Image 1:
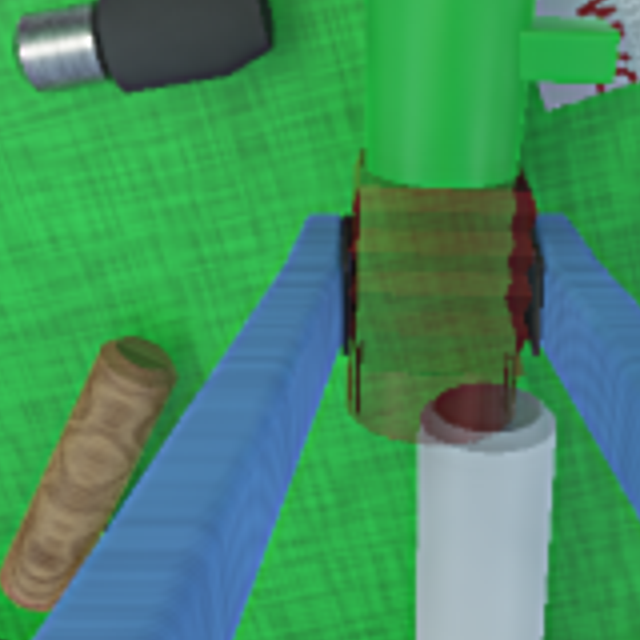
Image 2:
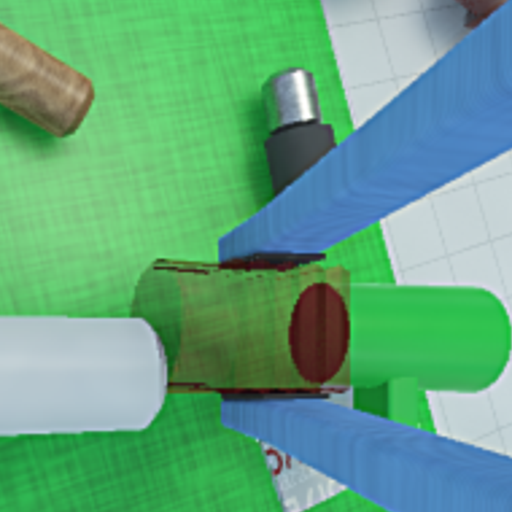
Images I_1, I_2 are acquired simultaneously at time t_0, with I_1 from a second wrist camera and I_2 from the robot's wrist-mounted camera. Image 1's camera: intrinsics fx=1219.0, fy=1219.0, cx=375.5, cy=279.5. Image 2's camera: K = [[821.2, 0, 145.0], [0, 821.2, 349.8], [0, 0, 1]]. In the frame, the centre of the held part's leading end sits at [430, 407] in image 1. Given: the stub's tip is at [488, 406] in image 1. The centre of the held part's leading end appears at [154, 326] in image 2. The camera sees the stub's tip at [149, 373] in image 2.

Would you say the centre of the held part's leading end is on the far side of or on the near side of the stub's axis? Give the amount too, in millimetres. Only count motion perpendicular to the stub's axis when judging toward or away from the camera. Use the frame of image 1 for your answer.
2.1 mm to the near side
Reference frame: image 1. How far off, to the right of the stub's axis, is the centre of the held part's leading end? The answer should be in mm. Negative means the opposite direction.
-8.1
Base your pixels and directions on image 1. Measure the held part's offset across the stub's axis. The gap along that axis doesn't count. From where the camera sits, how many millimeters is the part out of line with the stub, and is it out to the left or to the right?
8.1 mm, to the left
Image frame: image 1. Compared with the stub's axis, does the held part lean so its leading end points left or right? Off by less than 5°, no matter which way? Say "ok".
ok
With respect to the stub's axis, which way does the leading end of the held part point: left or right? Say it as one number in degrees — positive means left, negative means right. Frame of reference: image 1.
1
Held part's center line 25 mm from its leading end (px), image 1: [438, 235]
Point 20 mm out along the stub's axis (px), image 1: [493, 273]
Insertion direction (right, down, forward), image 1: [0.00, 0.93, 0.37]
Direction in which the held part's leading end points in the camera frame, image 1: [-0.03, 0.94, 0.34]
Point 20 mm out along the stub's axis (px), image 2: [249, 372]
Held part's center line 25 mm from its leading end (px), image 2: [276, 331]
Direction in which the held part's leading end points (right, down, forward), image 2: [-0.91, -0.03, -0.41]
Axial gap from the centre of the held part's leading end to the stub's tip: 0.6 mm
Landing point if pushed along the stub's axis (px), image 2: [151, 326]
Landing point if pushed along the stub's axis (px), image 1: [429, 411]
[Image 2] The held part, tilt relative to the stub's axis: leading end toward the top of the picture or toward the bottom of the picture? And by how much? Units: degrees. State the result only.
2° up
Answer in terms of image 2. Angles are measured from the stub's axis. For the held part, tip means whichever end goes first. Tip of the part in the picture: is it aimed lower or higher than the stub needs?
higher
